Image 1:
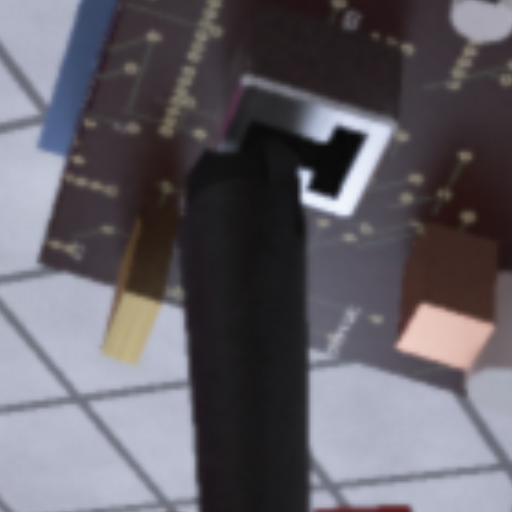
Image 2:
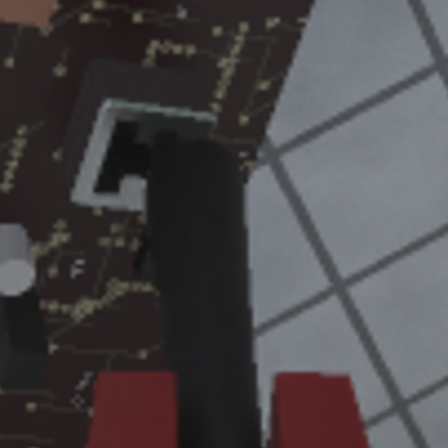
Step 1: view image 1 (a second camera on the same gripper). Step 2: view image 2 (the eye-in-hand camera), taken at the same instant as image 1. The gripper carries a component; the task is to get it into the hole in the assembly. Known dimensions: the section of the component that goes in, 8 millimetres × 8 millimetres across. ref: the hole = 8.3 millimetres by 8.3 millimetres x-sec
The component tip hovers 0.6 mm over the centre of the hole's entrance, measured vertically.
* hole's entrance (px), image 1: [298, 151]
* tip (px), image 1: [239, 159]
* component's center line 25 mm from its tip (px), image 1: [254, 492]
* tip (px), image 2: [190, 151]
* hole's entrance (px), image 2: [144, 161]
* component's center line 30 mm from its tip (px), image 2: [214, 407]
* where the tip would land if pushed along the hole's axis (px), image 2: [188, 147]
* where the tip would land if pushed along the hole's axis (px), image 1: [240, 153]

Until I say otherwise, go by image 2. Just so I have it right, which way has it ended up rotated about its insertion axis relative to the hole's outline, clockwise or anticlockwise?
Anticlockwise

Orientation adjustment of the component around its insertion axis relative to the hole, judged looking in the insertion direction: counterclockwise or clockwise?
clockwise

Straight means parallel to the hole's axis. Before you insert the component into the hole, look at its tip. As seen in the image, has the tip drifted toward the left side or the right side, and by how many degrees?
The right side, 10 degrees

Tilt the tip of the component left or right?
Left

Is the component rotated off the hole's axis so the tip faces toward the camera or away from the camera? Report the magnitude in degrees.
away, 4°

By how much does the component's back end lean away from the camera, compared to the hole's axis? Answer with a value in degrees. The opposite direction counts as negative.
-4

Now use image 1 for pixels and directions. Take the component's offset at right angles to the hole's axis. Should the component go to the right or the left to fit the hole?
It should go to the right.

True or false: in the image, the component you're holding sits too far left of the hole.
True

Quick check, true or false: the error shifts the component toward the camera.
False

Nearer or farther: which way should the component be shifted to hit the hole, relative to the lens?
Nearer
